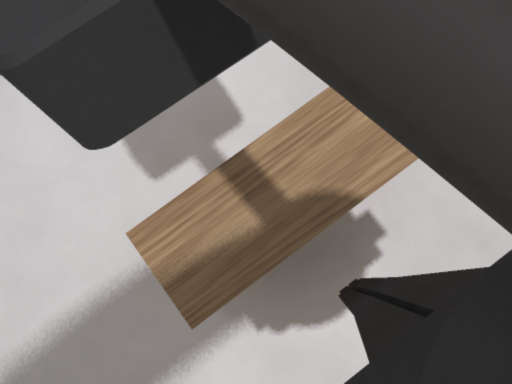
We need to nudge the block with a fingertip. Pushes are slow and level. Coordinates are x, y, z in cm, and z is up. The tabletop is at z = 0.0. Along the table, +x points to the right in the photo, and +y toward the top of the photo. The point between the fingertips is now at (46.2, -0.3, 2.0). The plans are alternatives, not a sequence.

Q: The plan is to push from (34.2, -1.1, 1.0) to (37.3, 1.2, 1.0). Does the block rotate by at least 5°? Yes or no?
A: No

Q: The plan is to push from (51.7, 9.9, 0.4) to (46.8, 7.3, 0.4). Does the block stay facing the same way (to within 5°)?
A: Yes.

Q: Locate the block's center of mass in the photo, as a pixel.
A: (283, 193)

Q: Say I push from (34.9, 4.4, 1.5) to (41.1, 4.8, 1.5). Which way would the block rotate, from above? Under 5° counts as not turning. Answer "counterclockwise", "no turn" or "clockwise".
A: counterclockwise

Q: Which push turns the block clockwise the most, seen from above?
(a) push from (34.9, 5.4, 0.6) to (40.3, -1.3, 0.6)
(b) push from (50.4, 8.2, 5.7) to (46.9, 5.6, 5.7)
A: (b)

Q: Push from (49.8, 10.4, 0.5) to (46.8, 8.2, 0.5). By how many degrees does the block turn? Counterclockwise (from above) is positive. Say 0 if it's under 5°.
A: 0

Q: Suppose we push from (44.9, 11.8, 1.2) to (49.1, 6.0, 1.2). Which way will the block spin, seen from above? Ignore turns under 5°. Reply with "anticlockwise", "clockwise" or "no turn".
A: clockwise

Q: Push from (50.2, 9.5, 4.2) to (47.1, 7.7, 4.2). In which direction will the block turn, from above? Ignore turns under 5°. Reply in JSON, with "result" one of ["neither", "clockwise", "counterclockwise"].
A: {"result": "neither"}

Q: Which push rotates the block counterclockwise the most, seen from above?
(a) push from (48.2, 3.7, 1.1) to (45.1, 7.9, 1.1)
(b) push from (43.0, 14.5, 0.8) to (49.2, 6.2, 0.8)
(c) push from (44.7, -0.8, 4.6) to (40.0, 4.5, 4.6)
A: (a)

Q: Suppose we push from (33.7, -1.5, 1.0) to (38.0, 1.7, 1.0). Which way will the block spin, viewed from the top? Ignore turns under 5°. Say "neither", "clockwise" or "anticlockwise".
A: neither

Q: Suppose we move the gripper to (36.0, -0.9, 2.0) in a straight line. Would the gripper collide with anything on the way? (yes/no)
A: yes

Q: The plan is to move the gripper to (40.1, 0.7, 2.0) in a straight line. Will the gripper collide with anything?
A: Yes

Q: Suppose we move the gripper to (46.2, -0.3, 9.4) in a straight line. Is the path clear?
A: Yes.

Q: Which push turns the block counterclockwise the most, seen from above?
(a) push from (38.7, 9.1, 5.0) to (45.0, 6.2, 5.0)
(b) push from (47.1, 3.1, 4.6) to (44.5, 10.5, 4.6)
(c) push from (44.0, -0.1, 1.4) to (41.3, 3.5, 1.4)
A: (b)
